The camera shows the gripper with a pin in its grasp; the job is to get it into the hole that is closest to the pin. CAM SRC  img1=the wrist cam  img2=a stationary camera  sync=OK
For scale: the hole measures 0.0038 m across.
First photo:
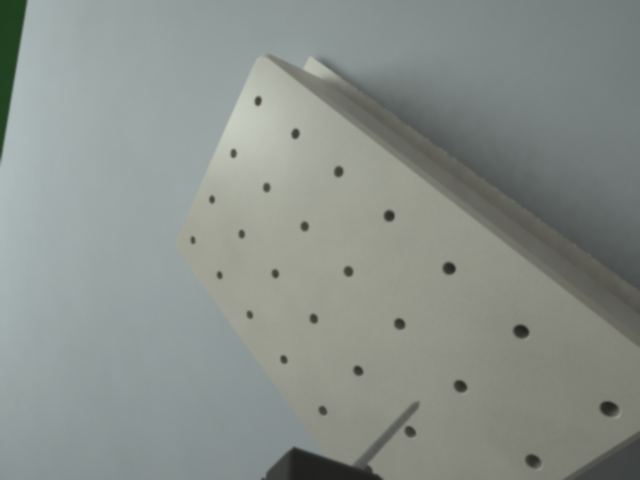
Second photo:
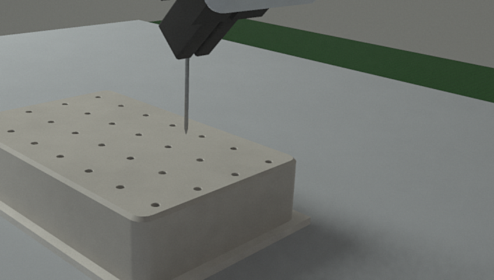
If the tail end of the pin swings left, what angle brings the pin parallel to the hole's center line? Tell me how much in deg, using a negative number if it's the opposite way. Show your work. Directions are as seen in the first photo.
Tip at x=419, y=401
30 mm back along its center line: x=366, y=457
If it were straight, that would be at x=366, y=458
The difference has a component of 0.4 px right
At about 4.5 px/mm, that's 0.4 / 4.5 = 0.1 mm
Its tail end leans asin(0.1 / 30) = 0° that way
Answer: 0
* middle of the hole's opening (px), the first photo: x=460, y=387
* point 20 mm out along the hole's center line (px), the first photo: x=437, y=416
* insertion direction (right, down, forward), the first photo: [0.59, -0.06, 0.80]
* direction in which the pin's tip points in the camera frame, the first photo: [0.59, -0.05, 0.81]
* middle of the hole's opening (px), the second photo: x=200, y=159
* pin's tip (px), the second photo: x=186, y=134
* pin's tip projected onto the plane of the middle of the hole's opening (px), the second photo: x=185, y=159
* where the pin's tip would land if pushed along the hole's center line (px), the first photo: x=436, y=383
